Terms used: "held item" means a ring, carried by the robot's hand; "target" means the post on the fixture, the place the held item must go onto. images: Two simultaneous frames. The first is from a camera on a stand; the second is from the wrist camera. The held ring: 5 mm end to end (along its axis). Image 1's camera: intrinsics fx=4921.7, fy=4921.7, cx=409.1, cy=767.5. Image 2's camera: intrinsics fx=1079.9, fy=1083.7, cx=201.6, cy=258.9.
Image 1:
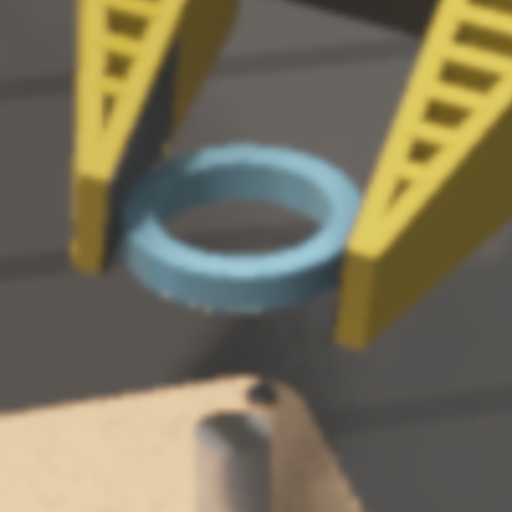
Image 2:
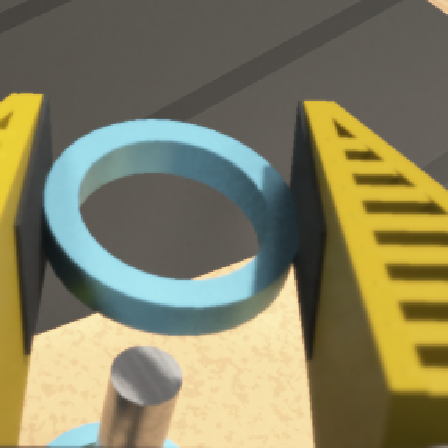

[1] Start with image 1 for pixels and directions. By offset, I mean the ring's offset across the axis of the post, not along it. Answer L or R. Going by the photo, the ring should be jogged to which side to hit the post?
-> L
